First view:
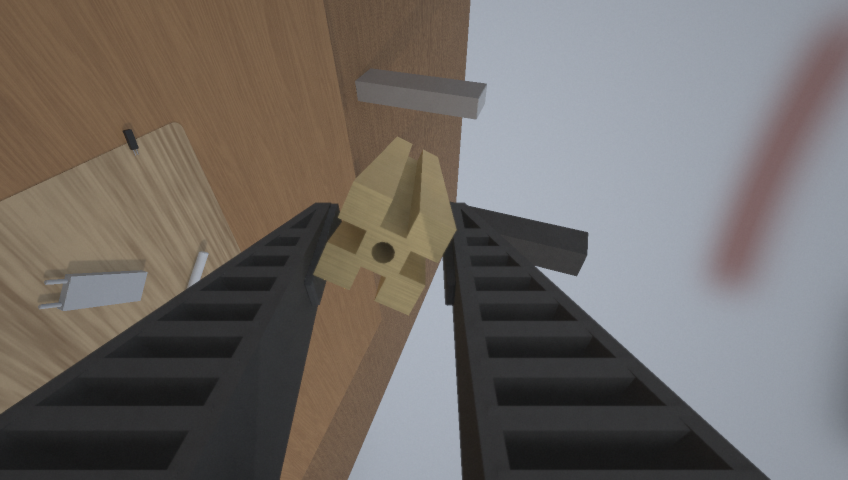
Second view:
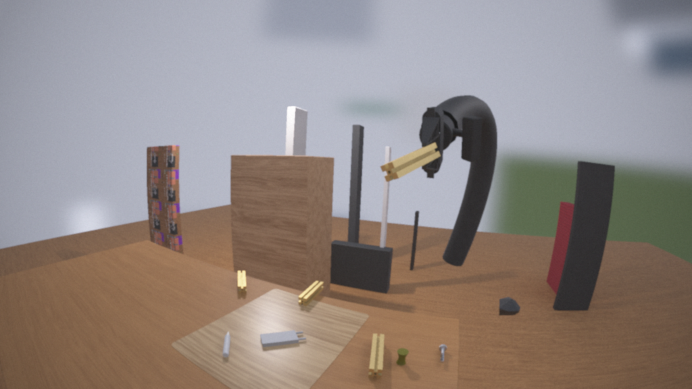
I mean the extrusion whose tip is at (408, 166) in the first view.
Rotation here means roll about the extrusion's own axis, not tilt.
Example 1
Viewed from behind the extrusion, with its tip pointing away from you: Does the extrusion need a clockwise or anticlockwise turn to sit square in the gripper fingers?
Anticlockwise

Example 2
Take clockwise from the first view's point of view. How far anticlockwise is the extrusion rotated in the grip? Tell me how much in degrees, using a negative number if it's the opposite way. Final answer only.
-26

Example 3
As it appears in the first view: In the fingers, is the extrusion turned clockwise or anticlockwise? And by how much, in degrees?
26 degrees clockwise

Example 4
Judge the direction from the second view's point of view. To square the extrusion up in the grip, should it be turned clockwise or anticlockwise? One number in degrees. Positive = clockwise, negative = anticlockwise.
26
